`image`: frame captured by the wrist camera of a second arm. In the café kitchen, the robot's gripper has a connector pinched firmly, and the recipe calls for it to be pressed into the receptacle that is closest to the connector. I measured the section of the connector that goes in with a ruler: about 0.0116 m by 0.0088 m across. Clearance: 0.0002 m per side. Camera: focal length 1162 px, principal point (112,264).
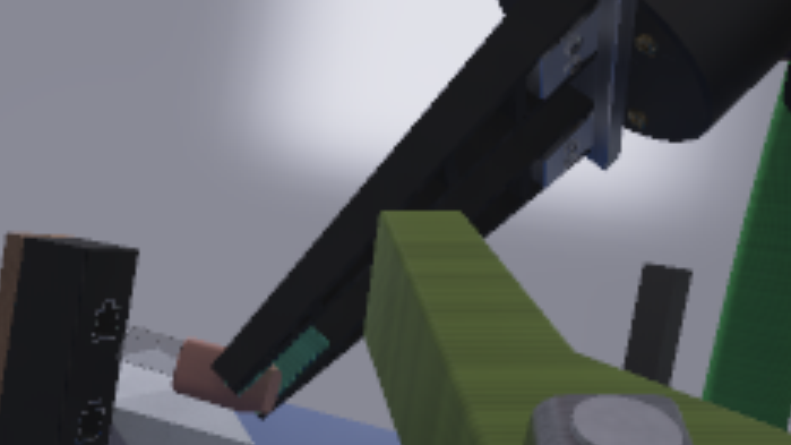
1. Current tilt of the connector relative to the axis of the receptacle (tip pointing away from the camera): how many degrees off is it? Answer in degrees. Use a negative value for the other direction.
-2.6

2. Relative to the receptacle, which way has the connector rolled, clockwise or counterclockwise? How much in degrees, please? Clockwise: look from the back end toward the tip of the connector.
Hard to tell from this view: probably between 29.0° clockwise and 4.0° counterclockwise. A closer look or another angle would help.

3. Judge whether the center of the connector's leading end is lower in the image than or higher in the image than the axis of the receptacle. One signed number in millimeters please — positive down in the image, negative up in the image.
4.6

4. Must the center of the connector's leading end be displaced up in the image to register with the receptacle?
Yes

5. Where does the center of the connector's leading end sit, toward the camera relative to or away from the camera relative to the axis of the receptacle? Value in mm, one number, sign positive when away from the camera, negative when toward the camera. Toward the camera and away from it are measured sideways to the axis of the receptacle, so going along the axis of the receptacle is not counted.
-2.3

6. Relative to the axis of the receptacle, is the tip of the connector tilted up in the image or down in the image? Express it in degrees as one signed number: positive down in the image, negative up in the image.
-3.6

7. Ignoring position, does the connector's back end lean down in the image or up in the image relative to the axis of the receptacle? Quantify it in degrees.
Down, 3.6°

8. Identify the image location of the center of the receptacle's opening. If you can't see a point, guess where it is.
(106,323)

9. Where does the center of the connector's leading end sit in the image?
(127,348)

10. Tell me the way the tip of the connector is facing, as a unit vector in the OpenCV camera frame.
[-0.90, -0.24, 0.37]

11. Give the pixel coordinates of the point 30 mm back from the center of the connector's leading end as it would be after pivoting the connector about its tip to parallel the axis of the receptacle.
(245,374)

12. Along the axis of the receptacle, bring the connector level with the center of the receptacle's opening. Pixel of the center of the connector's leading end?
(98,341)

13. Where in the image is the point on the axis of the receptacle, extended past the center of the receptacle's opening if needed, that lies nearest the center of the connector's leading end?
(135,330)
